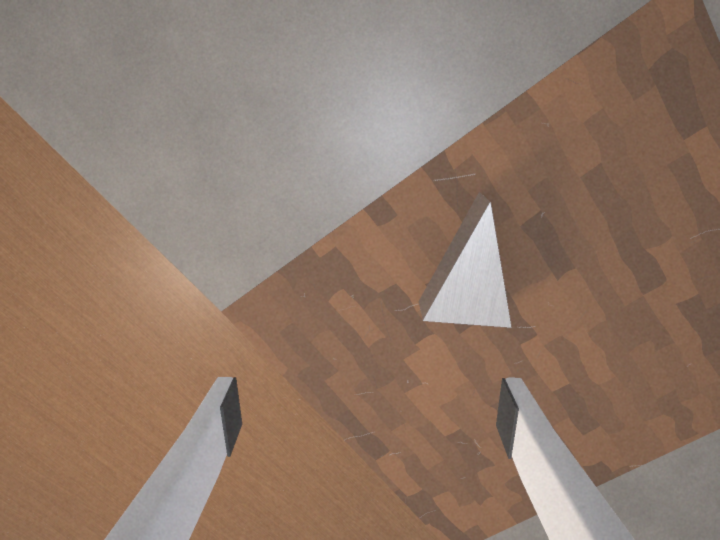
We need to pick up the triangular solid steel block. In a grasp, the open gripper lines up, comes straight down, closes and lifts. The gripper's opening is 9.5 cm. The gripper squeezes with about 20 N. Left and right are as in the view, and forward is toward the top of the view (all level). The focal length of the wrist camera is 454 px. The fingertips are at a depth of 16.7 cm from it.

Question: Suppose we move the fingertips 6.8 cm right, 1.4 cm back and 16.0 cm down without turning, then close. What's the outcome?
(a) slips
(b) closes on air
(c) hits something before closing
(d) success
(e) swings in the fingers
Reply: d

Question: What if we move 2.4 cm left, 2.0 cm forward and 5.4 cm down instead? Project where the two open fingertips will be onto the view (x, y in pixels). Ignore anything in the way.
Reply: [214, 289] and [419, 289]

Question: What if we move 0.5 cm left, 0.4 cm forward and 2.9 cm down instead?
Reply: [245, 349] and [470, 350]

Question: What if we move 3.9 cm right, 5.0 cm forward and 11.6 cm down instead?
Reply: [353, 195] and [523, 194]

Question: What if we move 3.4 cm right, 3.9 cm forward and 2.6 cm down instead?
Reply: [334, 277] and [581, 277]
